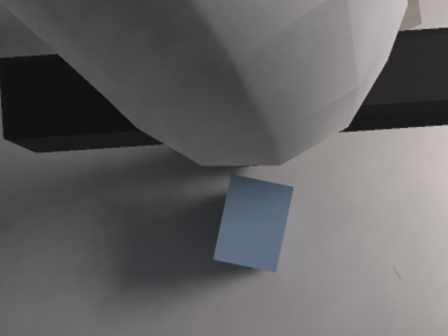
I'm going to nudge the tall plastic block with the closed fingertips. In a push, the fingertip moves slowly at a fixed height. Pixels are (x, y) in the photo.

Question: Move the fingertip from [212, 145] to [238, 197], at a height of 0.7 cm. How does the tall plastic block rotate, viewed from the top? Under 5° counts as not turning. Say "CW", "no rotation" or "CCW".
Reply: no rotation
